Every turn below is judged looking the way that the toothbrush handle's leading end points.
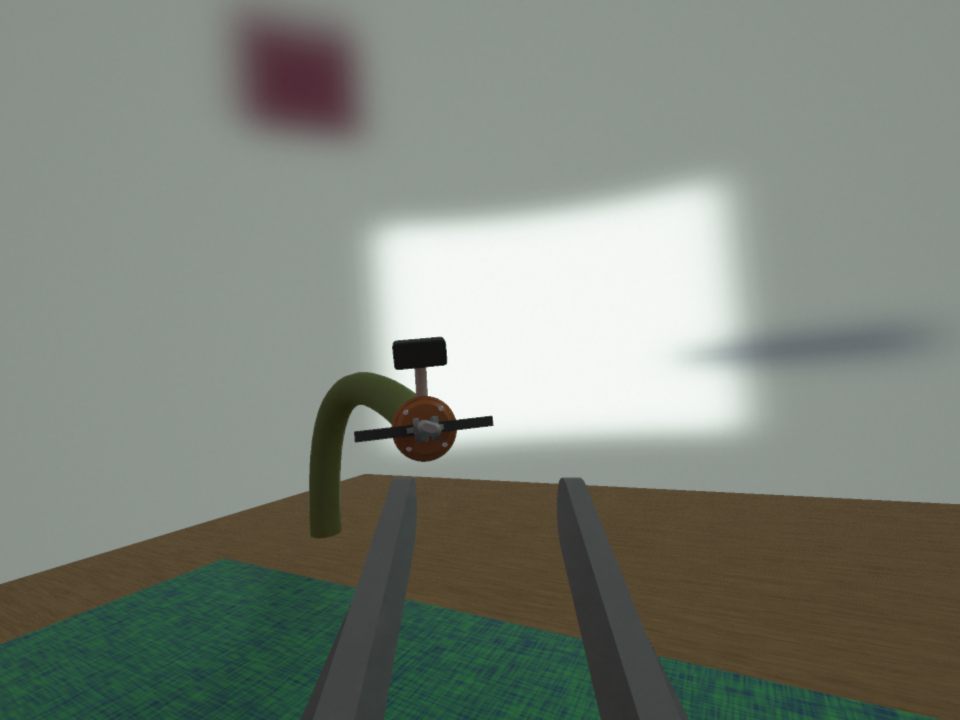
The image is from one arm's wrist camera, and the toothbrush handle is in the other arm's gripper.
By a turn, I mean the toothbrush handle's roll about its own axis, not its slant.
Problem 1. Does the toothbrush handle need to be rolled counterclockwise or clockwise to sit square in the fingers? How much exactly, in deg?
clockwise, 23°

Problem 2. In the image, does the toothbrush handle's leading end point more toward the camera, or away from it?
toward
